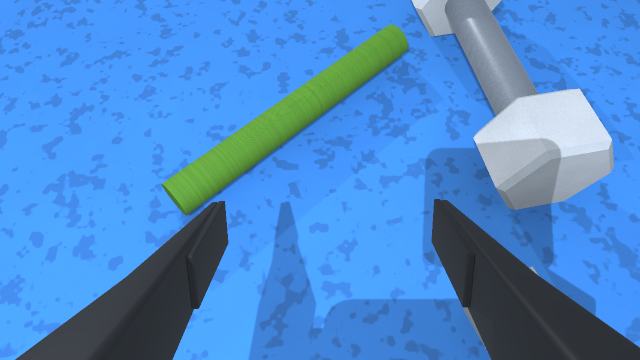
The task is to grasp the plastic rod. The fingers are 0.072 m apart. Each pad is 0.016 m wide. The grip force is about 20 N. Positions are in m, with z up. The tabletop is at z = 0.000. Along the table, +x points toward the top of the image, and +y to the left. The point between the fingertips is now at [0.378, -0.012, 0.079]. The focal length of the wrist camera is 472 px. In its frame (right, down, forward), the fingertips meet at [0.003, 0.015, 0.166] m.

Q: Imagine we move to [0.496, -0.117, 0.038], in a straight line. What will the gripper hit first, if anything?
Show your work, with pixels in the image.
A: Path of the gripper's tip: [329, 221] to [516, 62]
Height above the table: 0.079 m to 0.038 m
After 0.085 m, a finger hits the dumbbell at [536, 137].
Answer: The dumbbell

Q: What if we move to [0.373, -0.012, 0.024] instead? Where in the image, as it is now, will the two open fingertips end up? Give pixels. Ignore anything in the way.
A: [249, 288] and [411, 287]

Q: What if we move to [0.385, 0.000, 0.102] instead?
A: [176, 169] and [402, 167]
